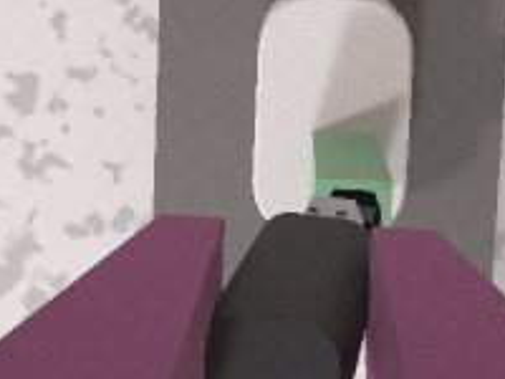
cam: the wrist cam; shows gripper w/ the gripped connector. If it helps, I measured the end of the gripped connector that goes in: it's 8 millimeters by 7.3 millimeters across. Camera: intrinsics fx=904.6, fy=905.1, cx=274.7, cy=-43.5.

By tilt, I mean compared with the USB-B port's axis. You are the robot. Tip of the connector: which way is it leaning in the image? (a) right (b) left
a
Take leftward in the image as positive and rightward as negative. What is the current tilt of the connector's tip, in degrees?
-11°
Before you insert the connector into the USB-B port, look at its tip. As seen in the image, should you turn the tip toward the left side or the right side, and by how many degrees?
The left side, 11 degrees
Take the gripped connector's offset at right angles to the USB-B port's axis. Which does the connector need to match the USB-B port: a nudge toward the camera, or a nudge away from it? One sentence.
It needs a nudge away from the camera.
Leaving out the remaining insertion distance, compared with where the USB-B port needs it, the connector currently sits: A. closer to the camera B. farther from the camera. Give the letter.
A
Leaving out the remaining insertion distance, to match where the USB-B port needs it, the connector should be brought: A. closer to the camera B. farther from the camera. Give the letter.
B
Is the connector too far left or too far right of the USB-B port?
left
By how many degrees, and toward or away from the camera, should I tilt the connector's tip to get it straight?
3 degrees, toward the camera.
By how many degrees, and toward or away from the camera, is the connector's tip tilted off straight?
3 degrees, away from the camera.
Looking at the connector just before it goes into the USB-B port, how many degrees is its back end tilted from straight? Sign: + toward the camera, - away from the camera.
+3°
